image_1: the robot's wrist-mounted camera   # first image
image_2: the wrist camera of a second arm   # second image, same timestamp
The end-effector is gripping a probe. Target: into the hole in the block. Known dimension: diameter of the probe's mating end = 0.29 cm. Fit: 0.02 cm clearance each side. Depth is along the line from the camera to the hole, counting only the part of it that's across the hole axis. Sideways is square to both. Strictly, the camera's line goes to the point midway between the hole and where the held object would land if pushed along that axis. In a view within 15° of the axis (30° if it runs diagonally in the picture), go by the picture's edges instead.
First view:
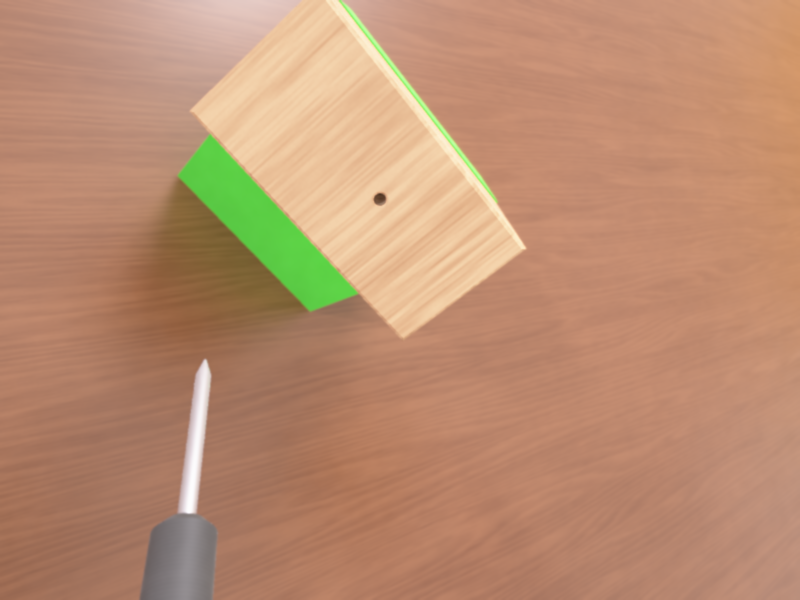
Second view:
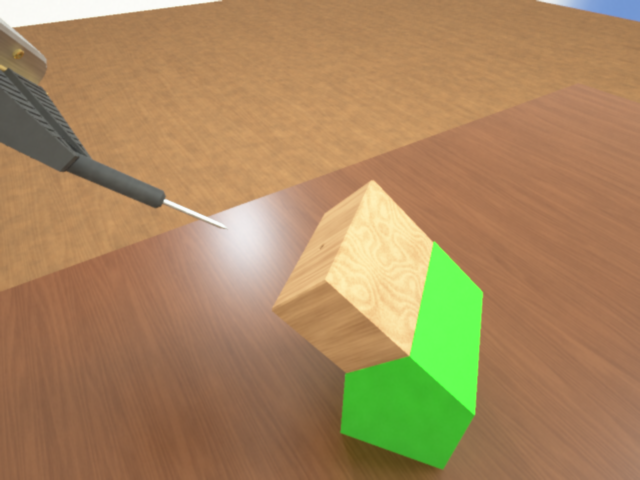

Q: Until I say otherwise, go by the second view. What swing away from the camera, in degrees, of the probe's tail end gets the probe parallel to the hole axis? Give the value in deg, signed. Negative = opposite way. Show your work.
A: If it were straight, the probe would be seen about 86° from end-on
It's seen about 77° from end-on
Its tail end leans 86 - 77 = 9° nearer to the camera, so its tip points further from the camera
Answer: 9

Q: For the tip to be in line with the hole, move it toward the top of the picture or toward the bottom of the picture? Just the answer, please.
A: up

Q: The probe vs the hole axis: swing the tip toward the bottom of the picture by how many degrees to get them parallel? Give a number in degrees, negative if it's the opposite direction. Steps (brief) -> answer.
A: Tip at (227, 228)
50 mm back along its center line: (135, 189)
If it were straight, that would be at (153, 164)
The difference has a component of 29.6 px toward the bottom of the picture
At about 2.0 px/mm, that's 29.6 / 2.0 = 14.8 mm
Its tail end leans asin(14.8 / 50) = 17° that way, so its tip points toward the top of the picture
Answer: 17

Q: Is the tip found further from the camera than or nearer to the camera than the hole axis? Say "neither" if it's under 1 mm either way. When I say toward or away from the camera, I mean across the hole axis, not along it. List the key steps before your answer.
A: The second view: tip at (227, 228), hole at (321, 246)
The first view: tip at (205, 360), hole at (379, 200)
Let g be the gap along the axis, d the offset away from the second view's camera, and s the offset downward in the second view
s ≈ 25.7 mm
In the second view it looks 44.1 mm out along the axis: 0.96 g + 0.27 d - 0.02 s = 44.1
In the first view it looks -31.6 mm across the axis (right is positive): -1.0 d + 0.08 s = -31.6
Solving: g = 37.0 mm, d = 33.7 mm
Answer: further
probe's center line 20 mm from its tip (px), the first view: (195, 440)
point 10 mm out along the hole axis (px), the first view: (378, 210)
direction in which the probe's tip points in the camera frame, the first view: [-0.16, -0.64, 0.75]
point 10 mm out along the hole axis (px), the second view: (307, 233)
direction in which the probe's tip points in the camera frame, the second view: [0.82, 0.38, 0.43]
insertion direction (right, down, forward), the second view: [0.70, 0.66, 0.26]
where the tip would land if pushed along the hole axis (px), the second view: (277, 271)
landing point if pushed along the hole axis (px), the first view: (247, 292)
